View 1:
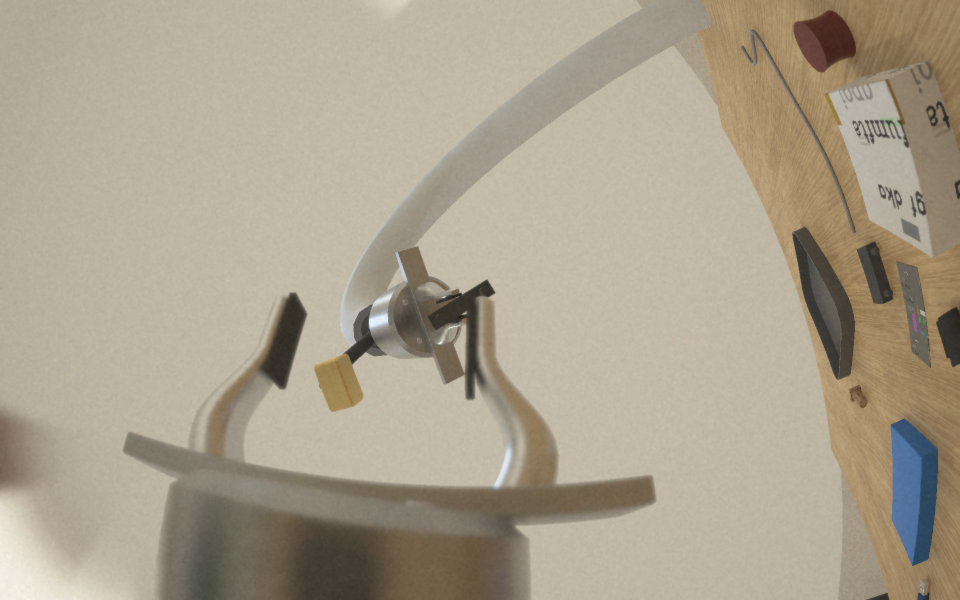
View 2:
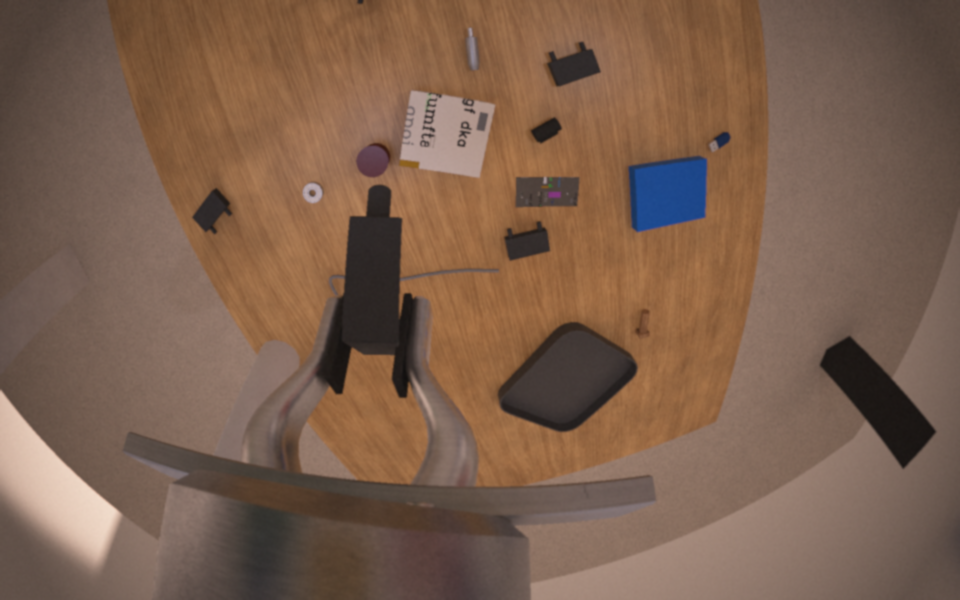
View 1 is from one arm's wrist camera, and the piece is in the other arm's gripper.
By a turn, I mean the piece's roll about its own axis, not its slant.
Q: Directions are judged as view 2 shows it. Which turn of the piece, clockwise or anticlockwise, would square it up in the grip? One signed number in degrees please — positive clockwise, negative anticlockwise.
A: -11.8
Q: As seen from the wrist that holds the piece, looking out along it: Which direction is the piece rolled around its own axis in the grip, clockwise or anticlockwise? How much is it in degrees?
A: Clockwise, 11.8°
